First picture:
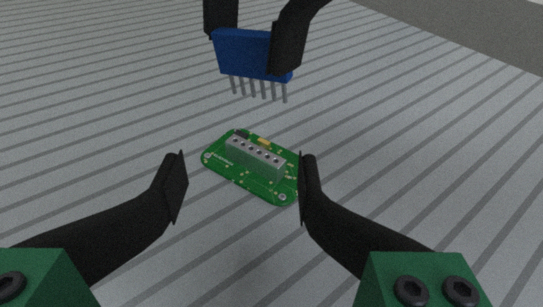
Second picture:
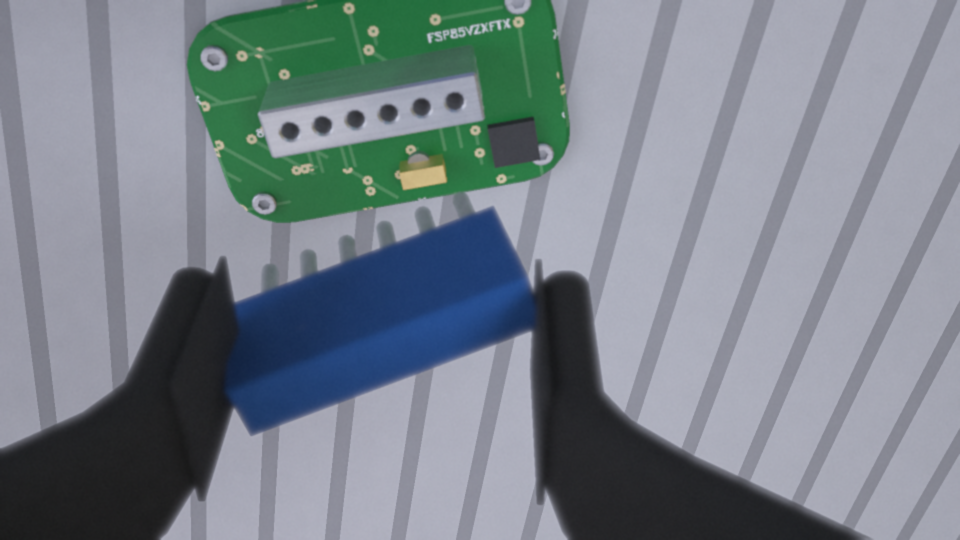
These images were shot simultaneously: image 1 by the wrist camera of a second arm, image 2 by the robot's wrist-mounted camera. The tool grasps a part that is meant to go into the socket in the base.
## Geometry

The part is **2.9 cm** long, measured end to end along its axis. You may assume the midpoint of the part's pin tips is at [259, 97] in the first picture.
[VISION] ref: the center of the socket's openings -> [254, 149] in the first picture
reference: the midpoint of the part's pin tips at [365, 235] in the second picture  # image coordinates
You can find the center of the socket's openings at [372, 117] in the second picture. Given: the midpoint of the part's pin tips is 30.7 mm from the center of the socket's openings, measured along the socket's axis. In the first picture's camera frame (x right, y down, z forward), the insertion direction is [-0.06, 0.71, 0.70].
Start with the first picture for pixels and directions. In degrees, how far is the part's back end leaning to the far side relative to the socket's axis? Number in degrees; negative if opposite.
1

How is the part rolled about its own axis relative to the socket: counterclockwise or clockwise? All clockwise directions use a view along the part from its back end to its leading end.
counterclockwise

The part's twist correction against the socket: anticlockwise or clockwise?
The twist correction is clockwise.

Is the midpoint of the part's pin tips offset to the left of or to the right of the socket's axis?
right

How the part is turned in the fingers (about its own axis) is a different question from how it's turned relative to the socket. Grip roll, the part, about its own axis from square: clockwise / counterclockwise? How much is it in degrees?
counterclockwise, 18°

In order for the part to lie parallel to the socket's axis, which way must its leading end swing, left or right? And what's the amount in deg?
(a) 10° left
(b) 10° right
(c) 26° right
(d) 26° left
a

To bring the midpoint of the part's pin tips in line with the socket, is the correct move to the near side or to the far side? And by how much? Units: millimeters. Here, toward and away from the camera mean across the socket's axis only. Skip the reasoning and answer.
near side, 1.9 mm
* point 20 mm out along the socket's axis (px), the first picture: [255, 119]
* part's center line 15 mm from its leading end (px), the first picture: [254, 66]
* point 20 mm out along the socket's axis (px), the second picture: [365, 179]
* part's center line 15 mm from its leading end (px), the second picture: [375, 292]
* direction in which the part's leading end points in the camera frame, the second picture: [-0.18, -0.46, 0.87]
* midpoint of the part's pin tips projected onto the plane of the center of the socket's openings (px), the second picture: [376, 129]
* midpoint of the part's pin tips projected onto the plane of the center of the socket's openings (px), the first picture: [257, 147]

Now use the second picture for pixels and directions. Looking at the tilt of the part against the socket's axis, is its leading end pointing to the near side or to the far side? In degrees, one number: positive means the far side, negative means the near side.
7

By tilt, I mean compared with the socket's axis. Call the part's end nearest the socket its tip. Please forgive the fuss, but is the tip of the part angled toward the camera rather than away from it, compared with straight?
No
